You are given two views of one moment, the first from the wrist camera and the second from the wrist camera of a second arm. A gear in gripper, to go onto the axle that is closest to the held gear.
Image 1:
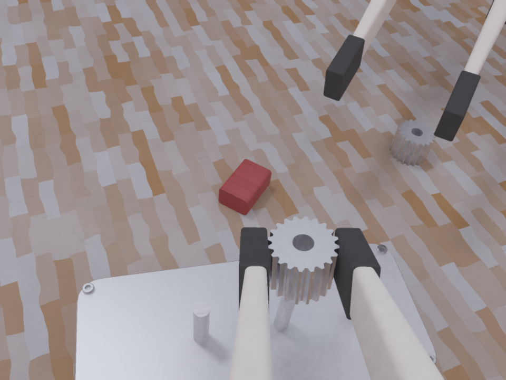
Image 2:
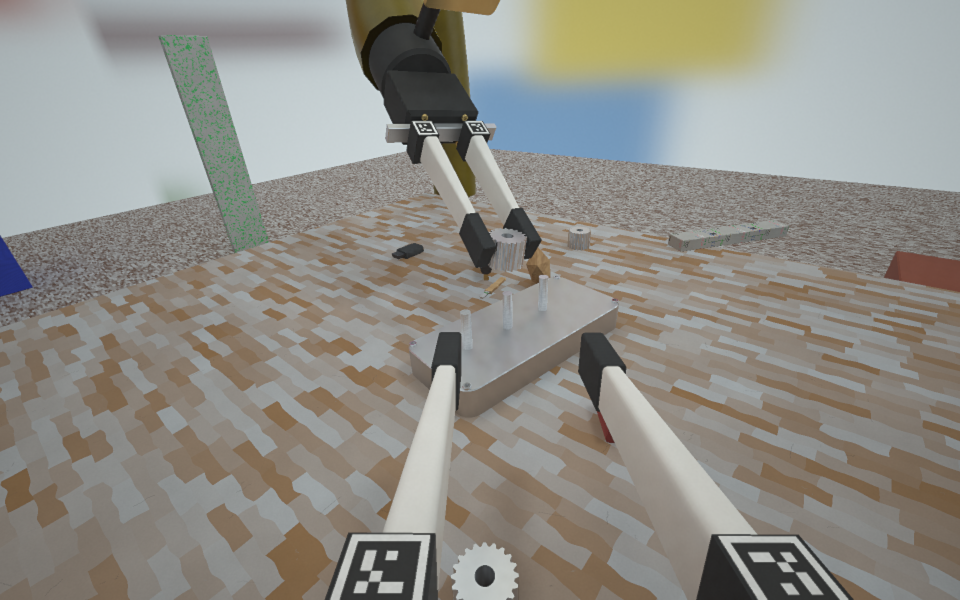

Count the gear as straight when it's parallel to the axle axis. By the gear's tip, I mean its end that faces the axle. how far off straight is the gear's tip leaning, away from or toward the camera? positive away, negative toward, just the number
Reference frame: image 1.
-4°
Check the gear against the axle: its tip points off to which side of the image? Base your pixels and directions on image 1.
Right
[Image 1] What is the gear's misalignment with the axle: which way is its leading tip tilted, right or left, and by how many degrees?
Right, 6 degrees
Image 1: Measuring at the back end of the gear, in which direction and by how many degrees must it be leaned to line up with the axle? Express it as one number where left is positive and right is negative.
-6°
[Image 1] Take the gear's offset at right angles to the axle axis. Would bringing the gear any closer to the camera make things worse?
Yes
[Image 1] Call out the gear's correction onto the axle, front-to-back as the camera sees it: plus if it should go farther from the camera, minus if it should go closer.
+2.7 mm
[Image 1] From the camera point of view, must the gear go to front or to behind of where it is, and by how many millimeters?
To behind, 2.7 mm
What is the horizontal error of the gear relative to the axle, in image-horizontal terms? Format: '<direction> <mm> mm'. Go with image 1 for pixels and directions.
right 1.4 mm
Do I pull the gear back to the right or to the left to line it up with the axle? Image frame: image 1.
left
